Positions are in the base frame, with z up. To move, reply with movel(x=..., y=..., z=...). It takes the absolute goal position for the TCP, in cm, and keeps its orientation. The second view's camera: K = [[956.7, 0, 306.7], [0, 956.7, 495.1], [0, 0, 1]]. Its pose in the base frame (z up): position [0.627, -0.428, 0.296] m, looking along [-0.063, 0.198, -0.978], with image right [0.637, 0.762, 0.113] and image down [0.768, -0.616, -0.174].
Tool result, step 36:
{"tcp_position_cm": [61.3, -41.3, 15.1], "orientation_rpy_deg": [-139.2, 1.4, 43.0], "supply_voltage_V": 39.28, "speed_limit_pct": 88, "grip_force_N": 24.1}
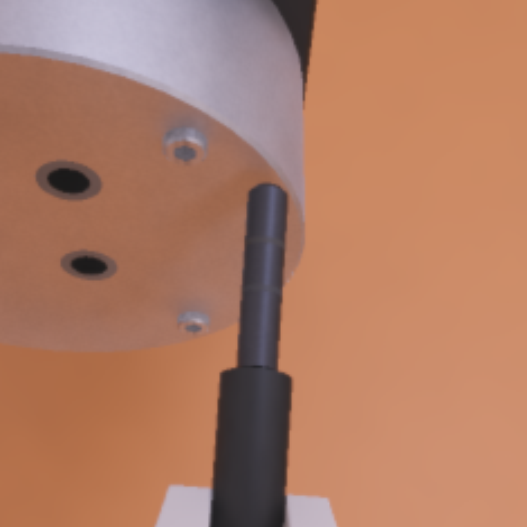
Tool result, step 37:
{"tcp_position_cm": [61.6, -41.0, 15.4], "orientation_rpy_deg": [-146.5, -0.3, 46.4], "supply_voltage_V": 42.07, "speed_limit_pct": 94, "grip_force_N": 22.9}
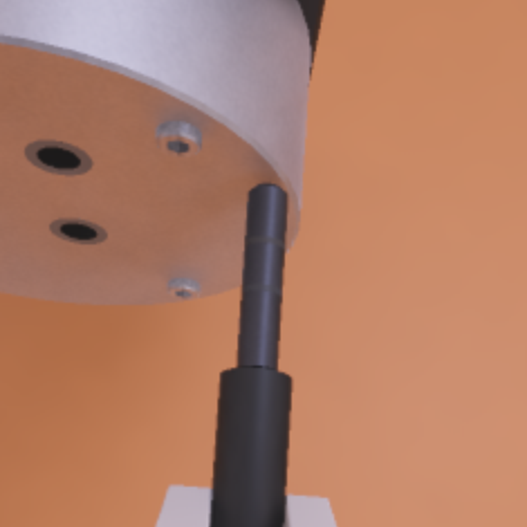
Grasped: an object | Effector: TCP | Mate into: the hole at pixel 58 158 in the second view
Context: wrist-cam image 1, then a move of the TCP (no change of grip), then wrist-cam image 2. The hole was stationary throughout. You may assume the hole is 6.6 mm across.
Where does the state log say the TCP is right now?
[61.6, -41.0, 15.4]
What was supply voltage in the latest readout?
42.07 V
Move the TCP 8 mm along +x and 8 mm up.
movel(x=62.4, y=-41.0, z=16.2)
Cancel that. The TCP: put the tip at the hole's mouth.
movel(x=59.2, y=-43.2, z=15.3)
